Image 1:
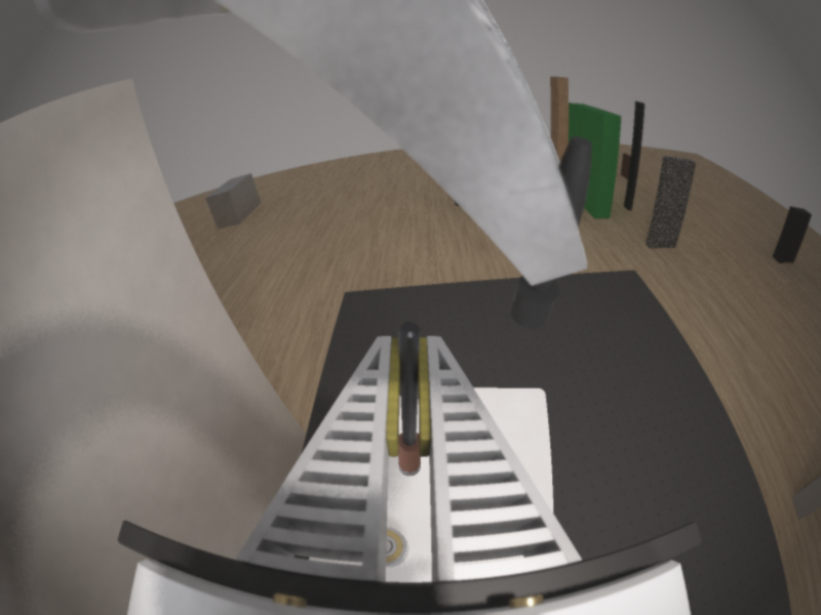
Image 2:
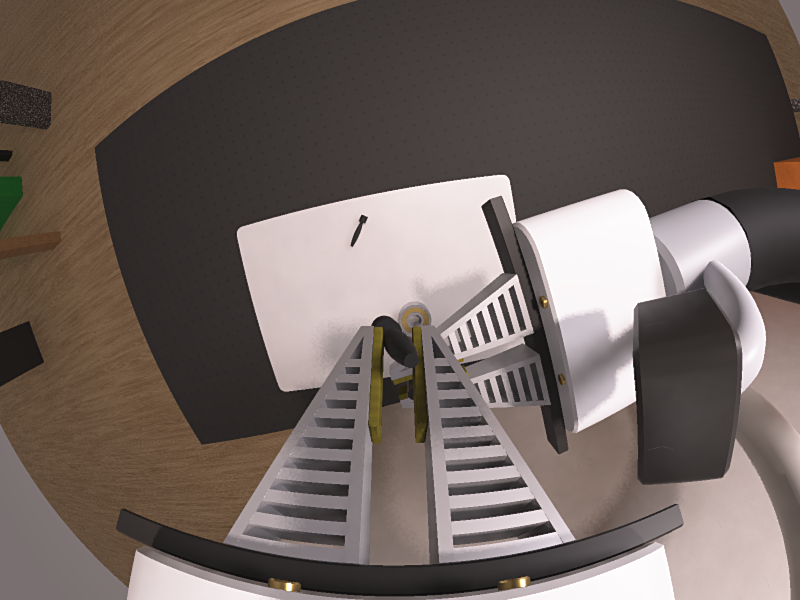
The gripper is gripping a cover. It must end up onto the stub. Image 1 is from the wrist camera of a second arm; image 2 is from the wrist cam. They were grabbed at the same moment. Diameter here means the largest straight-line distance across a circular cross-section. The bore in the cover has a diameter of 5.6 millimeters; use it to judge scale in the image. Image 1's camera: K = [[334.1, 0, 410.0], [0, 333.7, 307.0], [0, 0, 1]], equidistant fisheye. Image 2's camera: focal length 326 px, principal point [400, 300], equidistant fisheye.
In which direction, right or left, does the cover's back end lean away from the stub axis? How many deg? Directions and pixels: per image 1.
0°
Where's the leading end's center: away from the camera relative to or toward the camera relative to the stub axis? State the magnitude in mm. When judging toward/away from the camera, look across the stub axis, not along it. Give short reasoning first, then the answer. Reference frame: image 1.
Image 1: leading end at [529, 313], stub at [408, 326]
Image 2: leading end at [383, 328], stub at [414, 395]
Let g be the gap along the axis, d the offset away from image 1's camera, and s the offset to the right in image 1
s ≈ 27.6 mm
In image 1 it looks 2.9 mm out along the axis: 0.71 g + 0.68 d - 0.18 s = 2.9
In image 2 it looks -7.8 mm across the axis (right is positive): -1.0 d + 0.03 s = -7.8
Solving: g = 2.8 mm, d = 8.6 mm
So: away, 8.6 mm
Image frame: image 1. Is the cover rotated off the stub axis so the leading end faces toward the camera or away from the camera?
away
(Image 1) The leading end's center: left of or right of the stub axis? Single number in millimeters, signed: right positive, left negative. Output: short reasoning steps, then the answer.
Leading end at [529, 313], stub at [408, 326]
Gap along the axis ≈ 2.6 mm
Pushed straight on, it lands at [526, 321]
Its miss has a component of 116.1 px right
Scale that way ≈ 4.21 px/mm
Offset = 116.1 / 4.21 = 27.6 mm
So: 27.6
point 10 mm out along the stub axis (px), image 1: [408, 293]
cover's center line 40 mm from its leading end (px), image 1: [576, 162]
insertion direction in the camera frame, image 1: [0.00, 0.75, 0.67]
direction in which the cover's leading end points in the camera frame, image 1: [0.05, 0.62, 0.79]
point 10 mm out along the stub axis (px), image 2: [416, 405]
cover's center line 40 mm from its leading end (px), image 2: [407, 356]
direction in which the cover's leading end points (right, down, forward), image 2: [-0.19, -0.08, 0.98]
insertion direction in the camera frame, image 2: [-0.01, -0.10, 1.00]
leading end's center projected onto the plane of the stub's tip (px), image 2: [384, 327]
